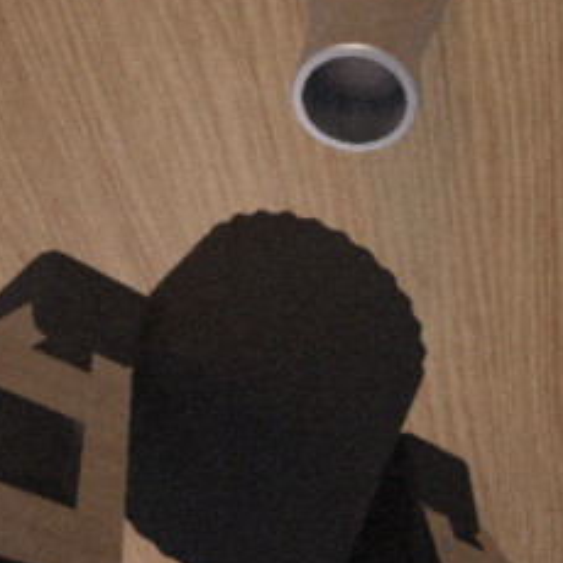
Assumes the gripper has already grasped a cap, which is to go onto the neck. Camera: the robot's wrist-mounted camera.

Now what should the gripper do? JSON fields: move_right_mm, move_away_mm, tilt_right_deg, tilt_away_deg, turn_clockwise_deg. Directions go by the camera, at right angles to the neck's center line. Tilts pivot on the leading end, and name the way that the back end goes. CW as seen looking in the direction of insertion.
{"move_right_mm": 0.9, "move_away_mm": -0.6, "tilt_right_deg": 17, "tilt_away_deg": 5, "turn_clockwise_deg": 0}
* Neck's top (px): (353, 101)
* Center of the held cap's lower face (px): (301, 321)
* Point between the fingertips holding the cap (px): (241, 400)
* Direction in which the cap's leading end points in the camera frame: [0.43, -0.39, 0.82]
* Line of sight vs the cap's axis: 48 degrees
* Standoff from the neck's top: 37 mm
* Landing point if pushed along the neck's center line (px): (346, 104)
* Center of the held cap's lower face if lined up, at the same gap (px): (311, 318)
